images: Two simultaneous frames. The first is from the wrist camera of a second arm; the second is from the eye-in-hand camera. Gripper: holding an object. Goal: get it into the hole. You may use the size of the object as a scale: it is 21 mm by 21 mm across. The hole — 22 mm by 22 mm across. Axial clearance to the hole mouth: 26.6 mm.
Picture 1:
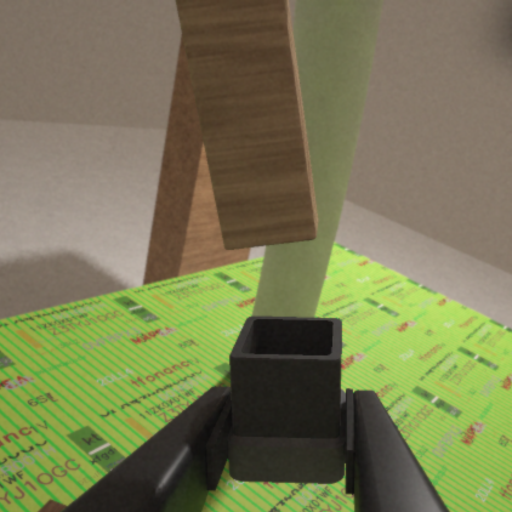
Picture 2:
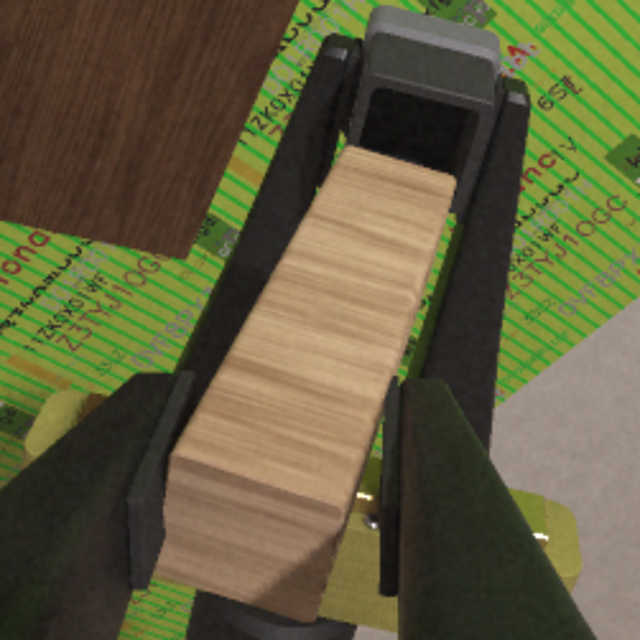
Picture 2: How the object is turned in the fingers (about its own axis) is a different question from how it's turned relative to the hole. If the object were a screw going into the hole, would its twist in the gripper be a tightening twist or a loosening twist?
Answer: It would be a tightening twist of 11 degrees.

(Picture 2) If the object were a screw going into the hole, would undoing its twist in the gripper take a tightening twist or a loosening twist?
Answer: It would take a loosening twist of 11 degrees.

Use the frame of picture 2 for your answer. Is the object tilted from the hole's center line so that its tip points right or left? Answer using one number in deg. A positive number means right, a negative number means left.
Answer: 8

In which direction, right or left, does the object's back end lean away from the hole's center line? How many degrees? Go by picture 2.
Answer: 8° left

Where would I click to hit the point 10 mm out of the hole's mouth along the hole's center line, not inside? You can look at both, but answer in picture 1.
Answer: x=289, y=299

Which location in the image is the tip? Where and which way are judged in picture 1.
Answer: x=274, y=234

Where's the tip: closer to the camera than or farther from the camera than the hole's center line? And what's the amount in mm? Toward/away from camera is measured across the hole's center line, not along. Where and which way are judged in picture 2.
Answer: 0.7 mm closer

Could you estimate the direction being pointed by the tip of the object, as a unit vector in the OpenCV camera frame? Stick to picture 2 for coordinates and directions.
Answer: [0.20, -0.46, 0.86]

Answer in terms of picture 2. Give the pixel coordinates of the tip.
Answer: x=388, y=209

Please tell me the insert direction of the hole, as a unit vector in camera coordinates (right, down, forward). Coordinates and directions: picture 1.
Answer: [-0.02, 0.94, 0.33]

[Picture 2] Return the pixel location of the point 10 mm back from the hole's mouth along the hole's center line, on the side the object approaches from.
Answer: x=411, y=170

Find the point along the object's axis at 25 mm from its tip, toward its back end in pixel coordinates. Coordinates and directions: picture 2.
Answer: x=356, y=283

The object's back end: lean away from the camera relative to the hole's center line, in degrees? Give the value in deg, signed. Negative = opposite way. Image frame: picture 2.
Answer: -1

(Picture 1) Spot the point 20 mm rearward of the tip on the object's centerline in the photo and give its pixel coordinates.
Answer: x=260, y=150

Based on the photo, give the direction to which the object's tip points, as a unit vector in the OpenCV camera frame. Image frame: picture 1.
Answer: [0.12, 0.94, 0.33]

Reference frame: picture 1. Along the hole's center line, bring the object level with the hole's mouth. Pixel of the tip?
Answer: x=276, y=335

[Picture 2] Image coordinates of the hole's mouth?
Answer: x=414, y=146

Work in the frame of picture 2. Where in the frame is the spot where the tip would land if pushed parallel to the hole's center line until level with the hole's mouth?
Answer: x=397, y=141

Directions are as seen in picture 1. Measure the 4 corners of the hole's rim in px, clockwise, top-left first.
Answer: x=254, y=318, x=333, y=320, x=331, y=355, x=239, y=353

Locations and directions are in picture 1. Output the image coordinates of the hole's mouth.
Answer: x=290, y=335

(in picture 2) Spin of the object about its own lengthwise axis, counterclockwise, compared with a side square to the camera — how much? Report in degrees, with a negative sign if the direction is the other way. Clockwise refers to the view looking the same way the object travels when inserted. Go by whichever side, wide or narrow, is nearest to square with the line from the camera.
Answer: 8

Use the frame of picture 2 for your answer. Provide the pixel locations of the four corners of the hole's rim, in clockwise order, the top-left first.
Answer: x=373, y=84, x=482, y=112, x=452, y=204, x=349, y=178
